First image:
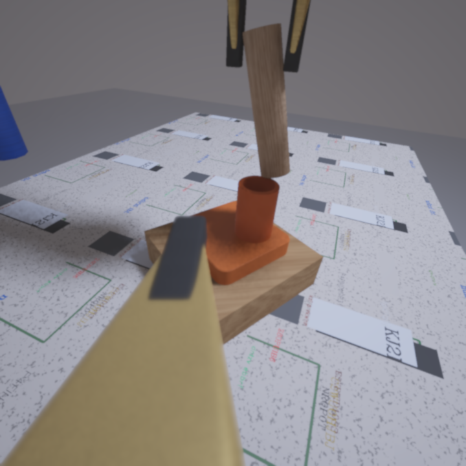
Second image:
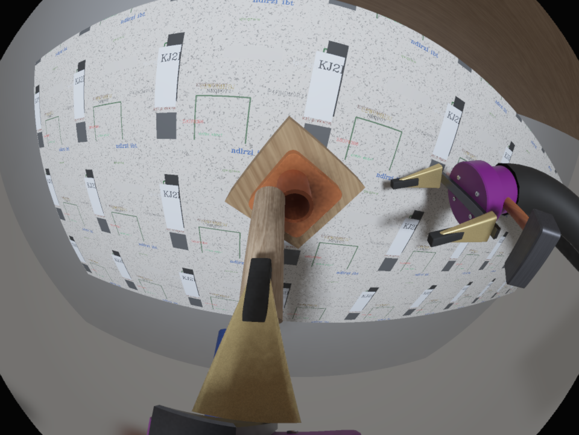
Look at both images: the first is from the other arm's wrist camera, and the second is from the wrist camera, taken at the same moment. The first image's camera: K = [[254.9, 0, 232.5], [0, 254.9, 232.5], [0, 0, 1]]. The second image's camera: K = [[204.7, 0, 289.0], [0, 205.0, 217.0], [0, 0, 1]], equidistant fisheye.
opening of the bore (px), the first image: (258, 184)
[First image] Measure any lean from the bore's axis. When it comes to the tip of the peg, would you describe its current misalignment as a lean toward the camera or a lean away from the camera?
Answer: Toward
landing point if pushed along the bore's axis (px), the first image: (274, 175)
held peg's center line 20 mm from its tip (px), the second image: (267, 218)
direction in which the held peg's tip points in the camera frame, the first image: [0.18, 0.82, 0.54]
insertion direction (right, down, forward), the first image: [-0.05, 0.80, 0.60]
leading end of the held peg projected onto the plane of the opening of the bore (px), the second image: (270, 196)
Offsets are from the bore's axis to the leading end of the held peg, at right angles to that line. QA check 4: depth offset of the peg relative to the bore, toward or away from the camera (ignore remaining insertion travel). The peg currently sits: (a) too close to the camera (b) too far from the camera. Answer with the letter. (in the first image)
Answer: b
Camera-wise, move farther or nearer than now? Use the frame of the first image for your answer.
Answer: Nearer
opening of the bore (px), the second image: (294, 207)
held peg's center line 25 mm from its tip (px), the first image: (272, 138)
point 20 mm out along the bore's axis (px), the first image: (262, 157)
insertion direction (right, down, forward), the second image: [-0.01, -0.55, 0.84]
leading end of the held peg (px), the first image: (275, 172)
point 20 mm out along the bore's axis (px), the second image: (295, 221)
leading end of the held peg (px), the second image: (269, 198)
